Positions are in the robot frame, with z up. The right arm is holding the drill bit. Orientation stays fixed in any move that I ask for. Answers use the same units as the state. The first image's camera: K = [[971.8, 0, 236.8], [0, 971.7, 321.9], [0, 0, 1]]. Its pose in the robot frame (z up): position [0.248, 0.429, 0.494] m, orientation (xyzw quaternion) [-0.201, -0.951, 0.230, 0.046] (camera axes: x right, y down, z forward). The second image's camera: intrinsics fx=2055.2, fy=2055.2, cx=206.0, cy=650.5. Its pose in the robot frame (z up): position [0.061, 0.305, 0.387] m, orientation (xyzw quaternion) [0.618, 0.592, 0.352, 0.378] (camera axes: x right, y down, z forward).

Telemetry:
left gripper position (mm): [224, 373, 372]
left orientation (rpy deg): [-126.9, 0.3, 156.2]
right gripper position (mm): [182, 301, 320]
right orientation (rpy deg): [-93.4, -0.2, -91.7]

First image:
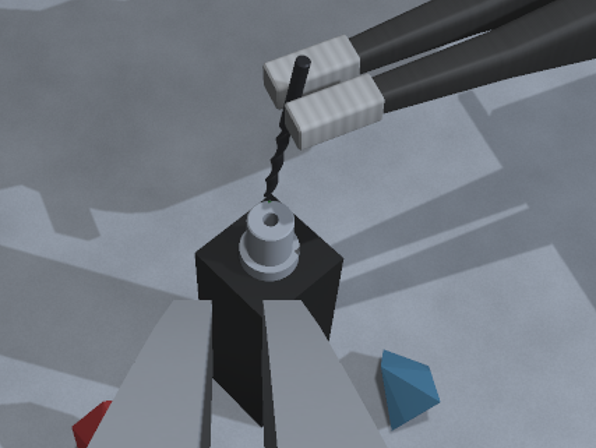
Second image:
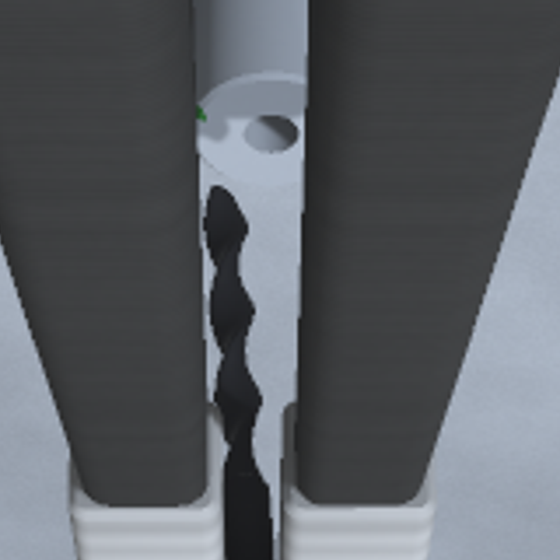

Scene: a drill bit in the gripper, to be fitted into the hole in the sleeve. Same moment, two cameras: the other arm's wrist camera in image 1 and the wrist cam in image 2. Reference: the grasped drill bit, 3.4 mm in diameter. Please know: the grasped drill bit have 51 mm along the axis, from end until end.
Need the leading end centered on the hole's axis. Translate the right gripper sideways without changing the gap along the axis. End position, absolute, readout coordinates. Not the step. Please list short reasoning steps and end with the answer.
Now at [182, 301, 320]
Move by [1, 4, 0]
x: 182 + 1 = 183
y: 301 + 4 = 305
z: 320 + 0 = 320
Final answer: [183, 305, 320]
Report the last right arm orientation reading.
[-93.4, -0.2, -91.7]
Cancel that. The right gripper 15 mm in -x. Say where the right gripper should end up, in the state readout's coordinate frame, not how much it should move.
[167, 301, 320]
